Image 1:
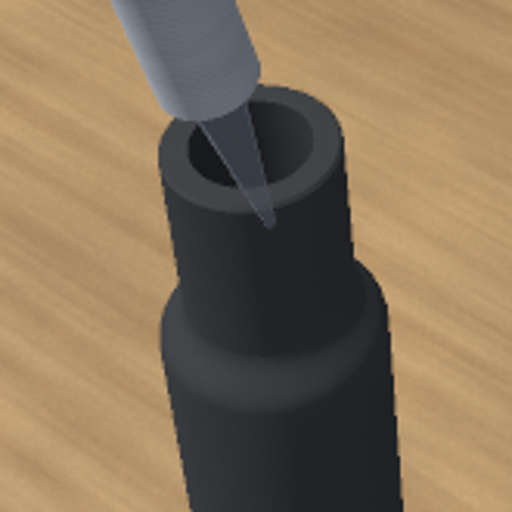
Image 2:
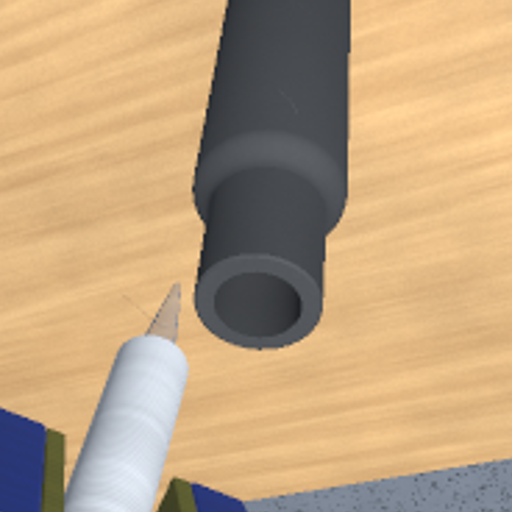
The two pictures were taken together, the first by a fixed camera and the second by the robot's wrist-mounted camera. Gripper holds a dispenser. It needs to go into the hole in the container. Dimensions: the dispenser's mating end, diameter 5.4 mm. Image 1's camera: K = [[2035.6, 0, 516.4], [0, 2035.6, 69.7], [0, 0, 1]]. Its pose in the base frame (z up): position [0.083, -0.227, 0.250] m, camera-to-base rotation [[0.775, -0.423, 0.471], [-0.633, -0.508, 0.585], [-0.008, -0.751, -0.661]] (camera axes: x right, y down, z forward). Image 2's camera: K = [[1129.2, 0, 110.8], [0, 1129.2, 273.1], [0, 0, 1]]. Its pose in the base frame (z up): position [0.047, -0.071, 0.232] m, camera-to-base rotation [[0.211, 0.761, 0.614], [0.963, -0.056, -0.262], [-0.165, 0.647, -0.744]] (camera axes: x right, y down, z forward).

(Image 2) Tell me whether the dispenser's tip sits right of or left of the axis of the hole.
left

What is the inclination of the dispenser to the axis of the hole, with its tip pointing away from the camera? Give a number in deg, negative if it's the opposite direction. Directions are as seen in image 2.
11

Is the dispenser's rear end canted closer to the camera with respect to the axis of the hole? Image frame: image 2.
yes

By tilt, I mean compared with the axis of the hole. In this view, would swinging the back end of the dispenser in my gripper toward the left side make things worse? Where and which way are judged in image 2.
Yes

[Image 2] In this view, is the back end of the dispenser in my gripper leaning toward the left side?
Yes

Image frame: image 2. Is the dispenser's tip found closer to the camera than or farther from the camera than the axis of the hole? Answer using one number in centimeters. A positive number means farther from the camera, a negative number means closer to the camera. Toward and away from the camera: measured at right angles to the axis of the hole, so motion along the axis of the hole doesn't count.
-0.2

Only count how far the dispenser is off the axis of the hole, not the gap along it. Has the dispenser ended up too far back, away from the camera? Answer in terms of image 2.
No

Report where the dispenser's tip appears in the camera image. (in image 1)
[270, 224]

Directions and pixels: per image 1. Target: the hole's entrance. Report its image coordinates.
[250, 143]

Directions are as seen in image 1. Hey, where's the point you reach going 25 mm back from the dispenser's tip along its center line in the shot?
[197, 54]

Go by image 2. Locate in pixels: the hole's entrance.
[257, 305]

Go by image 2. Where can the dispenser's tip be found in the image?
[177, 285]

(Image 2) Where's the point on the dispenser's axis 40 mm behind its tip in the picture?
[123, 454]

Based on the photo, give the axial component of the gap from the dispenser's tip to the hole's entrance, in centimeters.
0.0 cm

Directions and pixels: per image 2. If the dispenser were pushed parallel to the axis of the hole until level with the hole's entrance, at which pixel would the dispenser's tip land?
[177, 283]

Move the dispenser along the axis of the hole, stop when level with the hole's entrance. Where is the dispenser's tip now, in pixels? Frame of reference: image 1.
[271, 225]
